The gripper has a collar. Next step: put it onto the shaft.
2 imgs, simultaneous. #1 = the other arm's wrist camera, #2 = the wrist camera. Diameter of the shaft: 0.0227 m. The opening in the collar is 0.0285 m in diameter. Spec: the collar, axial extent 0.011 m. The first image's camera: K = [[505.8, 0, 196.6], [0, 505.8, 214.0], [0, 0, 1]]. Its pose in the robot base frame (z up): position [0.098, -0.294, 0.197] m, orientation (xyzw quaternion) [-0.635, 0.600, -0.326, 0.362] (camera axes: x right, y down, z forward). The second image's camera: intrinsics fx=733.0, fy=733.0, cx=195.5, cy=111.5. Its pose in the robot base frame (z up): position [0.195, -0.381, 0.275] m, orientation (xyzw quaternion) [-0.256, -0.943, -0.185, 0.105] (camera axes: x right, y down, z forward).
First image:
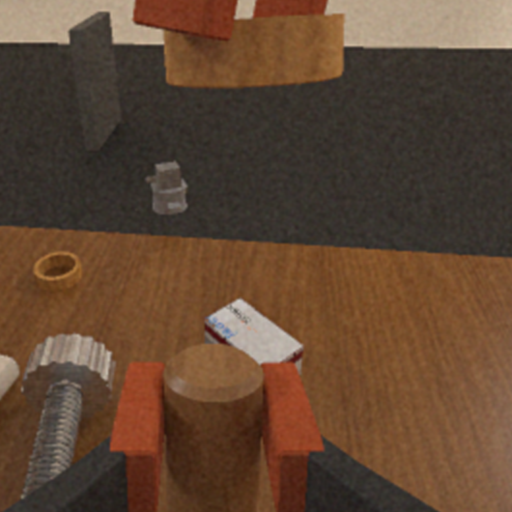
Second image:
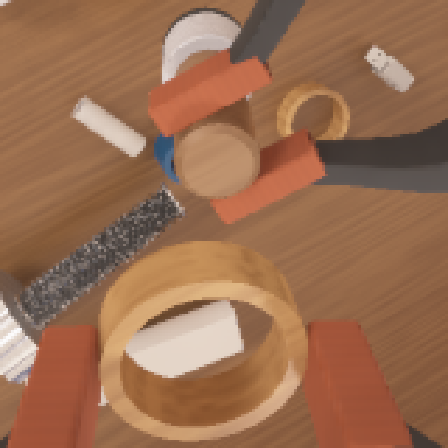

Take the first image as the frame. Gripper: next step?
Tilt the collar's back end 3° to the right and 5° away from the viewer, pivoting on its leading end. Move the collar 7.3 mm to the left and 4.5 mm toward the viewer. Then slide it straight on.
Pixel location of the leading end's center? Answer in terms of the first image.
[252, 78]
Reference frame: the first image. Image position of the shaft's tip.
[213, 364]
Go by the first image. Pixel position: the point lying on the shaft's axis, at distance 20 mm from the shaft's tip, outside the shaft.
[214, 281]
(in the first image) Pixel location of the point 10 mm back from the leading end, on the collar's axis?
[252, 25]
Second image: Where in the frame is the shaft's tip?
[218, 166]
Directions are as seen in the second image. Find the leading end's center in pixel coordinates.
[197, 320]
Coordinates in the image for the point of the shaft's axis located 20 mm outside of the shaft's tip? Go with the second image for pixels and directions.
[222, 208]
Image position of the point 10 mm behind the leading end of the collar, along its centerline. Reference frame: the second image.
[205, 361]
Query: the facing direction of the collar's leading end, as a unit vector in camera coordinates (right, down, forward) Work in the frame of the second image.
[-0.13, -0.43, 0.89]
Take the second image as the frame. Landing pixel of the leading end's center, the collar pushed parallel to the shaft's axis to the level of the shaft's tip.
[190, 150]
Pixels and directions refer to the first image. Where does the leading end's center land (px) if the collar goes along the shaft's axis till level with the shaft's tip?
[245, 355]
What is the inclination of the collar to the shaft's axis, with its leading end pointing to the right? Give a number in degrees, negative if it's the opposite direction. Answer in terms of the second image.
-6
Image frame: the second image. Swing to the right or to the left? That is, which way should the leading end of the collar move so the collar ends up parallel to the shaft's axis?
Right
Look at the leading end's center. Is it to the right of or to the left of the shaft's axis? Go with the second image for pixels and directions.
Left
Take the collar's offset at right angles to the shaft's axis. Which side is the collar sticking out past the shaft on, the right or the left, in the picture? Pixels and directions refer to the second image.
left
